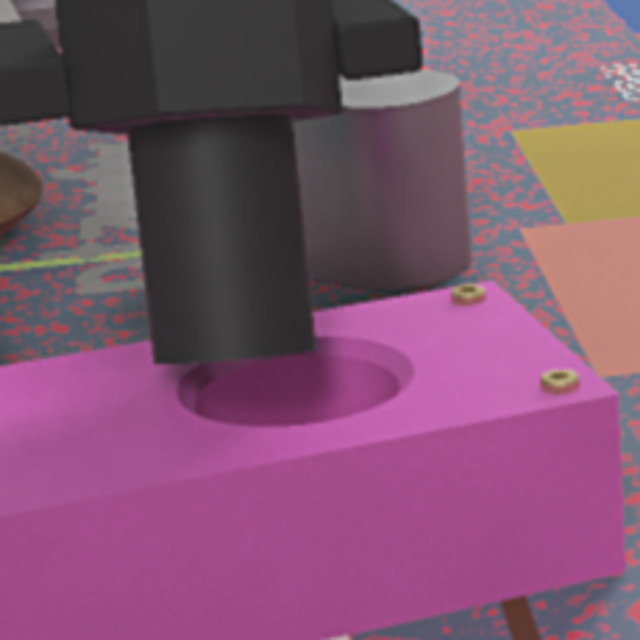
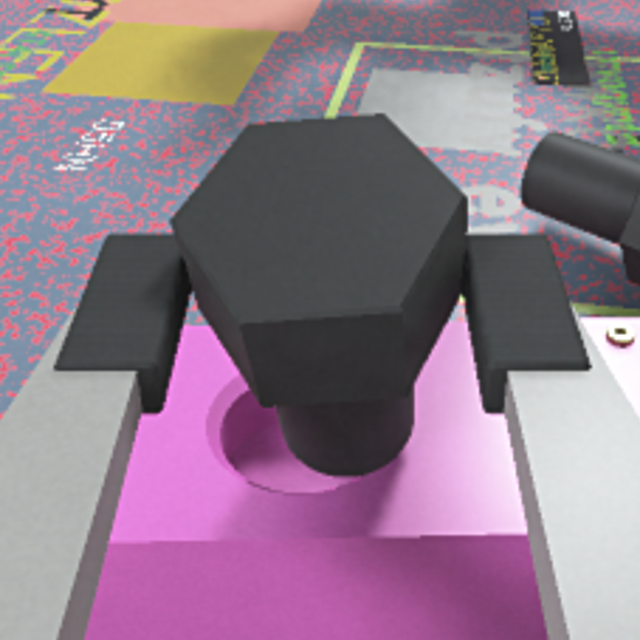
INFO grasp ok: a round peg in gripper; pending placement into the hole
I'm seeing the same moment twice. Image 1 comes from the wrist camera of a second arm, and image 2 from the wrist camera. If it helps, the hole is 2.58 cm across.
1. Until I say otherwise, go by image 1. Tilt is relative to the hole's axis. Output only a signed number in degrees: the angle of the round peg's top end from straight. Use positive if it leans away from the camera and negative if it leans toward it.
19

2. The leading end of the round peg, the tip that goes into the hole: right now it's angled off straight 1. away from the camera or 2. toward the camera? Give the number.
2

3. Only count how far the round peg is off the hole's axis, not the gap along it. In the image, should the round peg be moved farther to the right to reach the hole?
Yes

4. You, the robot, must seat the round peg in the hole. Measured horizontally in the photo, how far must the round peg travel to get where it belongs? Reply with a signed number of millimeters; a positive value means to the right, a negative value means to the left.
+7.1 mm

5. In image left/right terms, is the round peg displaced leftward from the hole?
Yes
